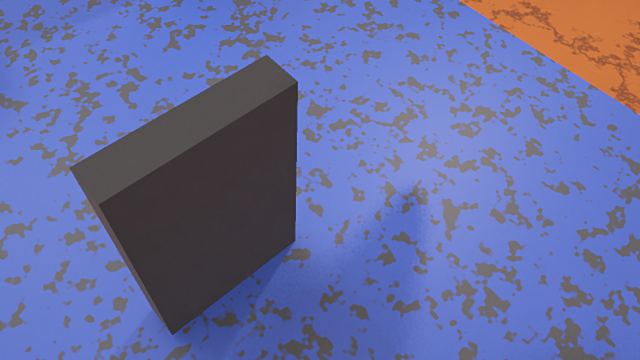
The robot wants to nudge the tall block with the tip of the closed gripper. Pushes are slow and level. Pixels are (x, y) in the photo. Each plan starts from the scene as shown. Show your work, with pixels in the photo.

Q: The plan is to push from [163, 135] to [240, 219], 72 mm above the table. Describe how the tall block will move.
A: Center of mass: [213, 214]
The push is 72 mm up, and the edge of the base is 7 mm past the center of mass.
Tipping takes table friction over about 0.1, and most tables have more.
Answer: It starts to tip over.

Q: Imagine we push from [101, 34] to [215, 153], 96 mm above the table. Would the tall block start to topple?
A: Center of mass: [213, 214]
The push is 96 mm up, and the edge of the base is 7 mm past the center of mass.
Tipping takes table friction over about 0.1, and most tables have more.
Answer: Yes.
